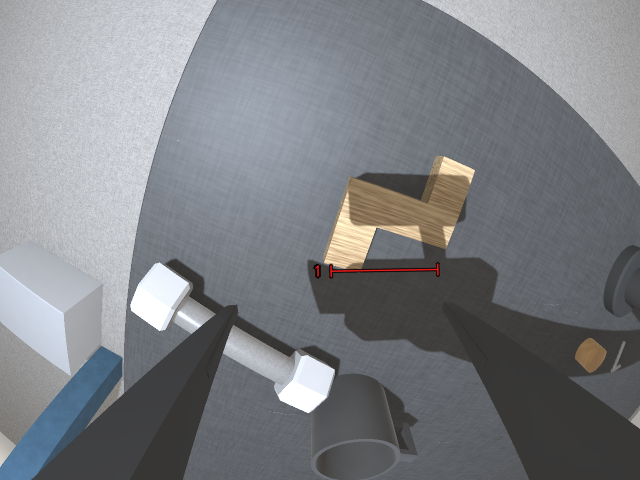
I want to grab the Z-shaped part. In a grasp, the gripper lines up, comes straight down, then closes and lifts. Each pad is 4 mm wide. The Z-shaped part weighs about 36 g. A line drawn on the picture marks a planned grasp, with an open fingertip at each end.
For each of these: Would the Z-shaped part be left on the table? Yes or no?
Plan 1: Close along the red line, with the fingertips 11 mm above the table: Yes
